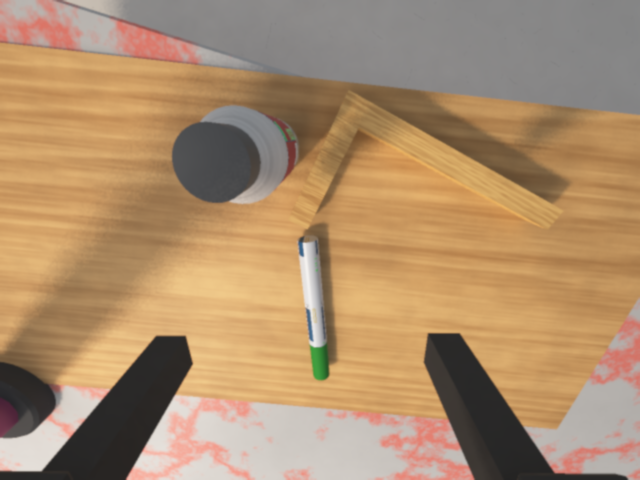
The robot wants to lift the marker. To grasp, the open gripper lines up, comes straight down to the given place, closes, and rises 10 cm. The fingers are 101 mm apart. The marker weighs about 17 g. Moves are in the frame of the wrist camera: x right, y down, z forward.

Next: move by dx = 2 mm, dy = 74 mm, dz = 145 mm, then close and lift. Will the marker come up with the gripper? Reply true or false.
true

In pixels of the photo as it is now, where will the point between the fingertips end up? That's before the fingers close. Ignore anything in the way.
[316, 363]

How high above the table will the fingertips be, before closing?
4 mm
